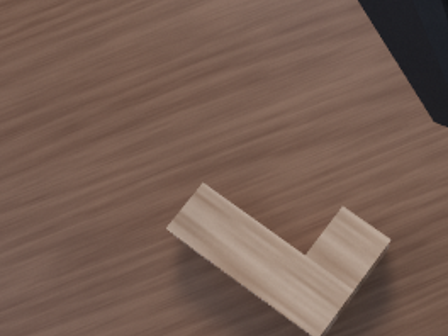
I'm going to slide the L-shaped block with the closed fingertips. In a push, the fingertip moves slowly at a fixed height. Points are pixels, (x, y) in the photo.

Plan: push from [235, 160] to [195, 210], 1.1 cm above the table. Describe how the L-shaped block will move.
It slides, and turns counterclockwise by about 15° (seen from above).
